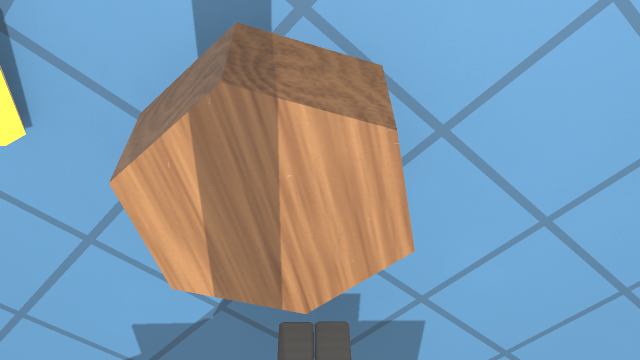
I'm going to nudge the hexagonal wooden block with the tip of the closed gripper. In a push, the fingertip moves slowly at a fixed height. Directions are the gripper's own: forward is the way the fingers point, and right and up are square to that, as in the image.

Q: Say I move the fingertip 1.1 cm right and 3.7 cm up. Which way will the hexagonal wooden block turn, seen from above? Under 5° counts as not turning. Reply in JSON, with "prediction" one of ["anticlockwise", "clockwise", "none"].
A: {"prediction": "anticlockwise"}

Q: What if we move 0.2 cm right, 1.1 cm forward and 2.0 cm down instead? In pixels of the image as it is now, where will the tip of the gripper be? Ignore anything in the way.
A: (321, 356)

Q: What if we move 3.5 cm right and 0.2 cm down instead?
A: (443, 351)
